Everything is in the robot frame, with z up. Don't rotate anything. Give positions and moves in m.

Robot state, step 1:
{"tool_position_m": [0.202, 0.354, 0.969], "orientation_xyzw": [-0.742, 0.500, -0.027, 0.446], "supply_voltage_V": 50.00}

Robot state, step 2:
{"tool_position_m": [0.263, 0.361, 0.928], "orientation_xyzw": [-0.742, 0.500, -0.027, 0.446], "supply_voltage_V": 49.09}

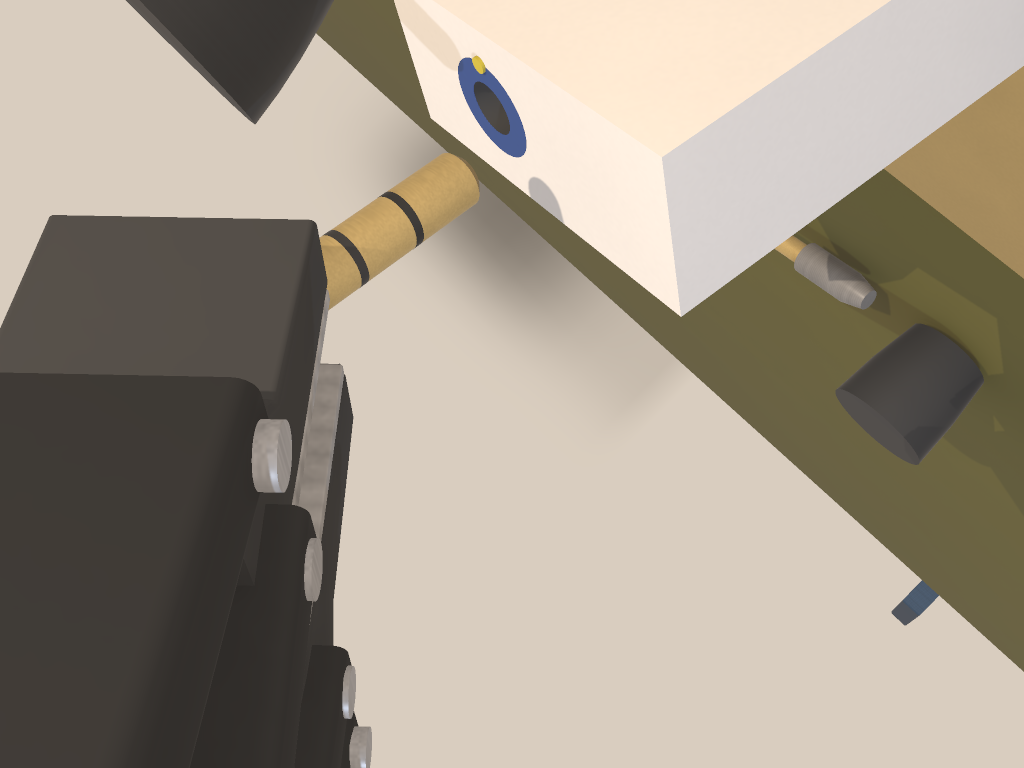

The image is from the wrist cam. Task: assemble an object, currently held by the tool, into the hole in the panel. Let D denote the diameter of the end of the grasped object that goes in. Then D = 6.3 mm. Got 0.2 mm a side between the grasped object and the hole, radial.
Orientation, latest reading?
[-0.742, 0.500, -0.027, 0.446]
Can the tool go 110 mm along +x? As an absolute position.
[0.373, 0.361, 0.928]
